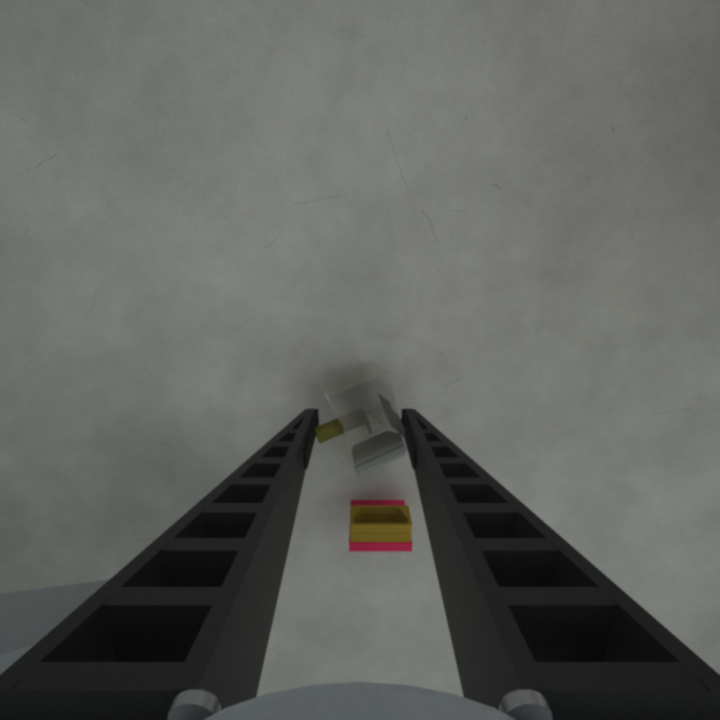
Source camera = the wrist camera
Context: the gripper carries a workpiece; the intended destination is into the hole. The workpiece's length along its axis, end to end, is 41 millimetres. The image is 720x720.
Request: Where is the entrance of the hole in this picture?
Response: [380, 514]
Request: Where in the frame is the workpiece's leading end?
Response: [379, 461]
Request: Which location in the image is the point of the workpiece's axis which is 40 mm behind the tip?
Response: [352, 379]
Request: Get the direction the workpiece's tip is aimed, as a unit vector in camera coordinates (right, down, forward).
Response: [0.29, 0.92, 0.25]
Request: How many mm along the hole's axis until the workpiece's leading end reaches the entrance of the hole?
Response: 26 mm
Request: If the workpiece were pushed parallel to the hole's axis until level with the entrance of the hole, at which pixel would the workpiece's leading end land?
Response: [379, 511]
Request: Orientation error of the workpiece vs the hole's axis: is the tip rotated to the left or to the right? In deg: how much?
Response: right, 17°
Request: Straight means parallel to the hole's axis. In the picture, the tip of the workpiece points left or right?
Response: right
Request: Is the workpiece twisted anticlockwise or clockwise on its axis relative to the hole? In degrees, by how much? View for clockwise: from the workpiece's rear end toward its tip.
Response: anticlockwise, 18°
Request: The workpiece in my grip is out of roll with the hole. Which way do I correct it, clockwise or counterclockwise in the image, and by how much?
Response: Clockwise, by 18°.
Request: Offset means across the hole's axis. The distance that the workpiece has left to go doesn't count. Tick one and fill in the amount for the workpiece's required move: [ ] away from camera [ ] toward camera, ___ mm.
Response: Toward camera, 2 mm
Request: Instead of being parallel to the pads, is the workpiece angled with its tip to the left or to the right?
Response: right
